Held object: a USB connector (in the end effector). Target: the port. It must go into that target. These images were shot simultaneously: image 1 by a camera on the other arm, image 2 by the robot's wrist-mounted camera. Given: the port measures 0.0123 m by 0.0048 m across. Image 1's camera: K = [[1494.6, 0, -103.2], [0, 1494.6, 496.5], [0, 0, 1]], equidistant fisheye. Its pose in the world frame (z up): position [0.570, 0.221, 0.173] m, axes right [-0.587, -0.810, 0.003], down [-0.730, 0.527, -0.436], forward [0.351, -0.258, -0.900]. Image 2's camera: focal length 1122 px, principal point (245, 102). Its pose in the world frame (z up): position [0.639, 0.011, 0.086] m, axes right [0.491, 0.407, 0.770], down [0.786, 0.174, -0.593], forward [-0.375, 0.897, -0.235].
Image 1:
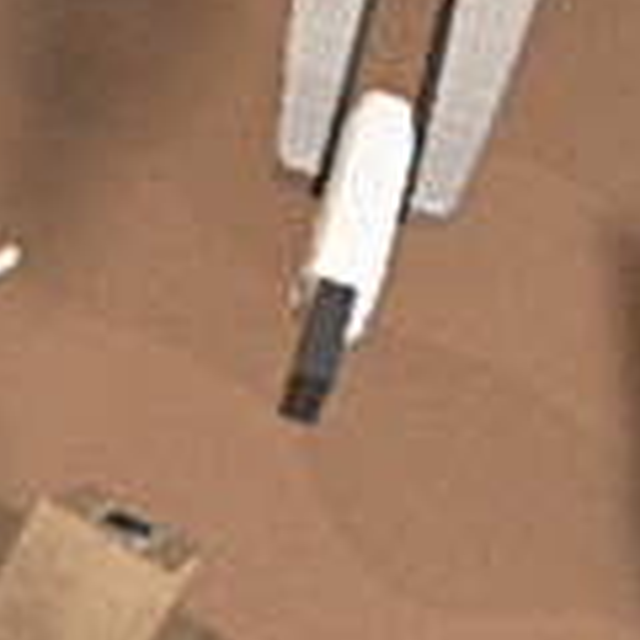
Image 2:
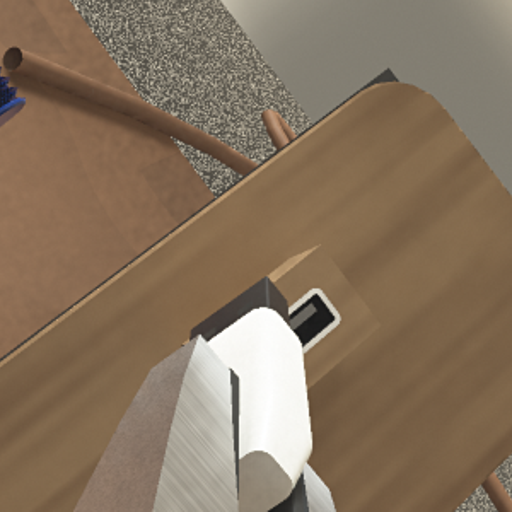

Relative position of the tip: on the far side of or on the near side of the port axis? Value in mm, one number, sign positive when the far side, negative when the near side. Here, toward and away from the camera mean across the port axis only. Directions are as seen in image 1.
10

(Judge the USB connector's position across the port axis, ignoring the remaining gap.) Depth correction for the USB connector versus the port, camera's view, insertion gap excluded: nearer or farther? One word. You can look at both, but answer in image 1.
nearer

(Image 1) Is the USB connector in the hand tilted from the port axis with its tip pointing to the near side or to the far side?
Near side

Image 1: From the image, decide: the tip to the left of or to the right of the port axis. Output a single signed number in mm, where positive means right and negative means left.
10

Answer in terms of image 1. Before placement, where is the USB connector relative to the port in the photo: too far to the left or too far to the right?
It's too far to the right.

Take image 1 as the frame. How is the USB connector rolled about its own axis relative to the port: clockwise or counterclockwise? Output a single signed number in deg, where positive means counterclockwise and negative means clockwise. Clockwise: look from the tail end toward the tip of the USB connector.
3

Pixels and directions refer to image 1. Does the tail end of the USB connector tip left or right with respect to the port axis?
Left
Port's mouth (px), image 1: (128, 524)
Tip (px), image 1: (304, 398)
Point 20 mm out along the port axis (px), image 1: (224, 355)
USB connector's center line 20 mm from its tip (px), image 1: (346, 249)
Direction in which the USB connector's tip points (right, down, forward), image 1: [-0.36, 0.88, -0.32]
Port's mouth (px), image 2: (295, 331)
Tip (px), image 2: (238, 315)
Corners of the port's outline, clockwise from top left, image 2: (253, 344), (316, 292), (336, 318), (273, 372)
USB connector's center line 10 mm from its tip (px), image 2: (238, 351)
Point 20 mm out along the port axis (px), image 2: (344, 319)
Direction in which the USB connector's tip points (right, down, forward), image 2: [0.00, -0.23, 0.97]
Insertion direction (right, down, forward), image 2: [-0.27, 0.27, 0.92]
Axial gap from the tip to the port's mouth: 20 mm
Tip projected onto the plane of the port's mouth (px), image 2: (201, 328)
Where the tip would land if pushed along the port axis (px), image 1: (213, 556)
